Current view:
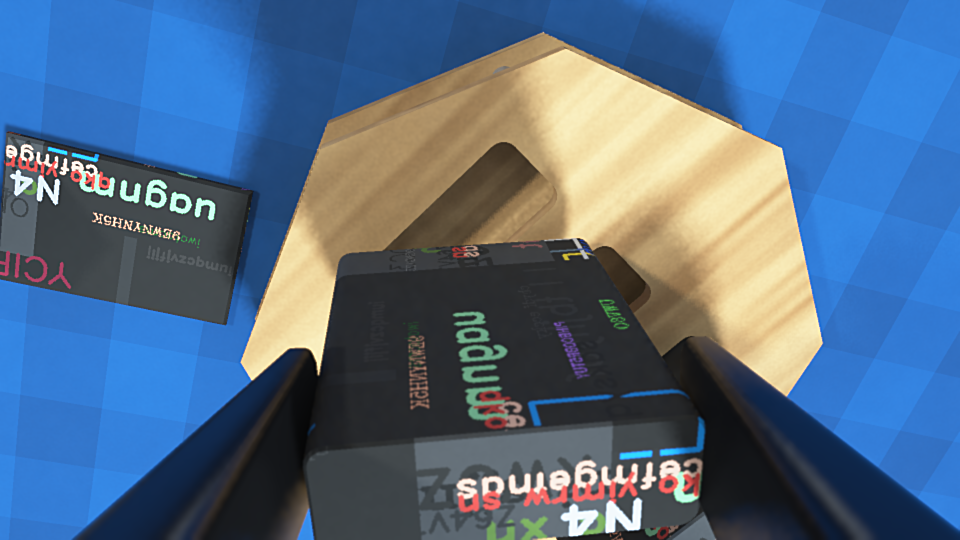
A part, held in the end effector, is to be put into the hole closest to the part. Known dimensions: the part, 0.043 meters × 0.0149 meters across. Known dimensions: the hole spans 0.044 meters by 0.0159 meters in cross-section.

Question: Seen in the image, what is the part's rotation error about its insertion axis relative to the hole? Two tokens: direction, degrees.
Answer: clockwise 42
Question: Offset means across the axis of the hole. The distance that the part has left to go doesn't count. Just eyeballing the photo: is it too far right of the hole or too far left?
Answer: It's too far right.
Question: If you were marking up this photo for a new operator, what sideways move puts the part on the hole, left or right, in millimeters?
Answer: Left, 2.6 mm
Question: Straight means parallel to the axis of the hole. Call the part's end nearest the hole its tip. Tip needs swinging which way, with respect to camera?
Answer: Toward the camera.
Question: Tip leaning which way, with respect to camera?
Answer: Away from the camera.
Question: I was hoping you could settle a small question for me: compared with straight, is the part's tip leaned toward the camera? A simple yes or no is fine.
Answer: No
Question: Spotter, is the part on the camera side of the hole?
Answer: No
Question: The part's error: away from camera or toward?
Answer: Away from the camera.
